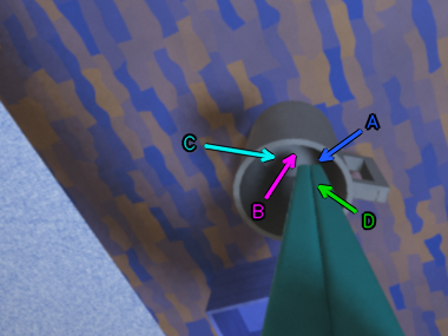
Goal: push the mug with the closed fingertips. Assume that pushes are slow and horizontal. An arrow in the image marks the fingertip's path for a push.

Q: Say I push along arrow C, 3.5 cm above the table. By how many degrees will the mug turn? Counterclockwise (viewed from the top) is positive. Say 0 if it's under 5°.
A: 0
